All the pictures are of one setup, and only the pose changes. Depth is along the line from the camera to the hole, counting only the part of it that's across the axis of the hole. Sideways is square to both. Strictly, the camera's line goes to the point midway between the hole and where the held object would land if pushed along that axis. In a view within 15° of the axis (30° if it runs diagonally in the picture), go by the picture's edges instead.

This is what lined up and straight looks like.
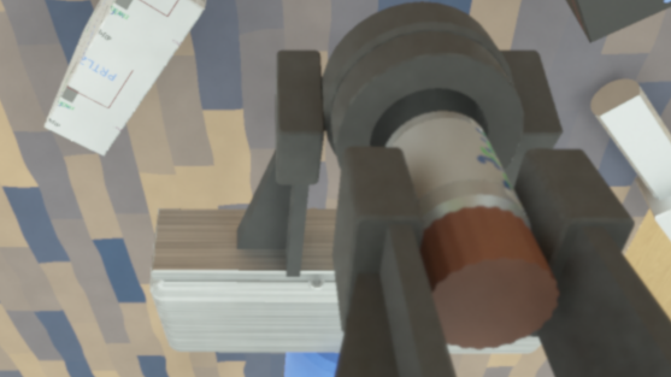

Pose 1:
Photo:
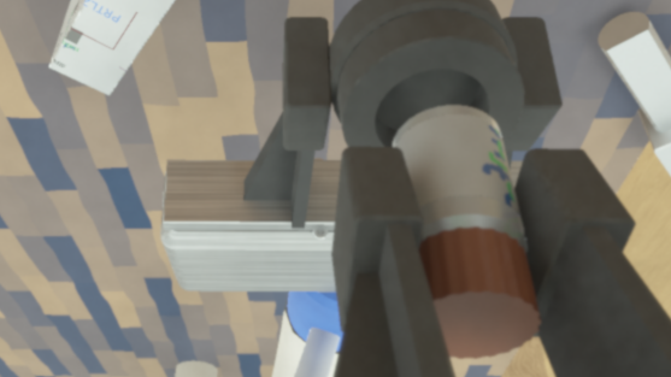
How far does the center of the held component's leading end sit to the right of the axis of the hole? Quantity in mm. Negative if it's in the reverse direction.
1
